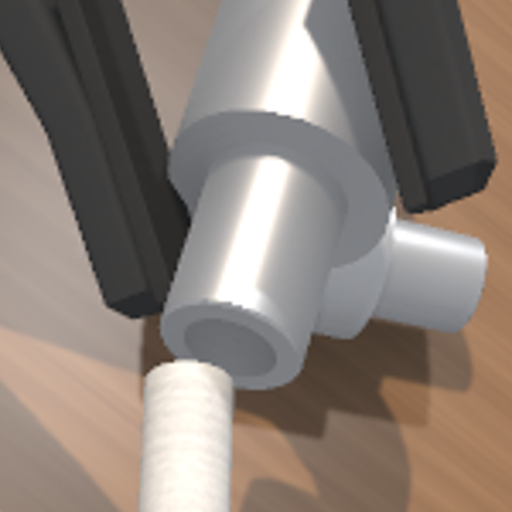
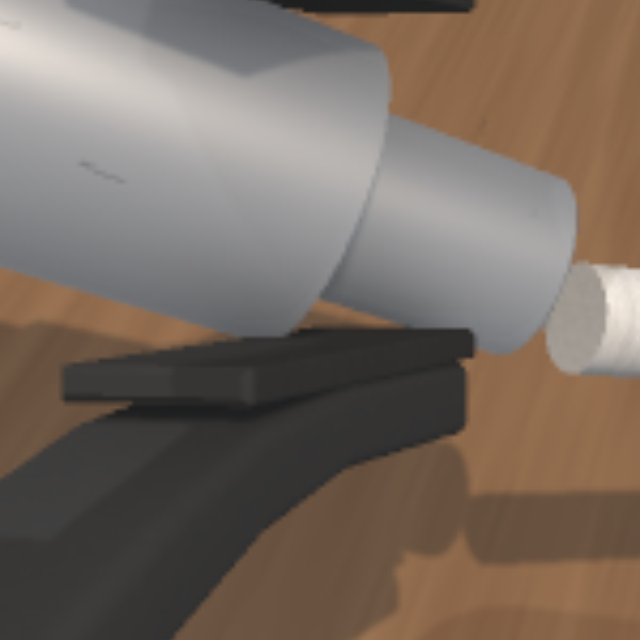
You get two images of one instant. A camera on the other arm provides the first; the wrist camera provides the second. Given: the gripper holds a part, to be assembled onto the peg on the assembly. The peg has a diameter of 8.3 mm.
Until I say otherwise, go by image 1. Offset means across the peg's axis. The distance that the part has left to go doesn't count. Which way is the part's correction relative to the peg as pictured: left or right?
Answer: Left

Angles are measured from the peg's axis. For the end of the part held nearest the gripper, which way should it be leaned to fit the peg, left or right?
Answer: left

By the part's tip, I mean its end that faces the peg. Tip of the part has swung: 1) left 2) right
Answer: 1
